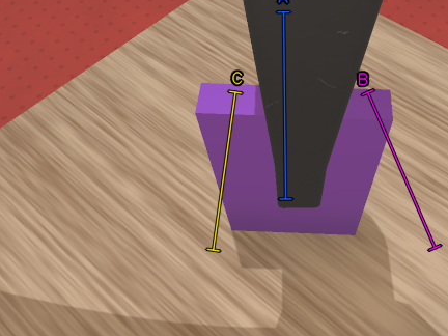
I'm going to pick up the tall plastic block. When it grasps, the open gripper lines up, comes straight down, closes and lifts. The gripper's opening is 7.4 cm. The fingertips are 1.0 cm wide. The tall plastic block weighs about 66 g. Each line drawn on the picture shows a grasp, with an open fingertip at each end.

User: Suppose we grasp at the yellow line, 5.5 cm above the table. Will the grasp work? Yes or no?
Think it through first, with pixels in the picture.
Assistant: Open fingertips: (213, 250) and (235, 92)
Way in: clear.
The fingers overlap it by 3.7 cm from their tips.
Width at the pads: 1.2 cm
Once gripped, the pads press on it head-on.
Weight: about 66 g
Center of mass: (294, 174), 2.9 cm horizontally from the middle of where it's gripped
The pads can hold that.
Answer: Yes
